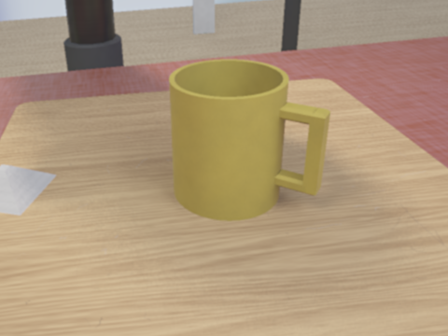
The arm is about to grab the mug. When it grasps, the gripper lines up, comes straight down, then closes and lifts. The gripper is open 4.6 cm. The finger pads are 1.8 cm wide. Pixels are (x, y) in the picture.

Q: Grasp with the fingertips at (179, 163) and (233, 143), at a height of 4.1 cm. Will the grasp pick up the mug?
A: Yes.
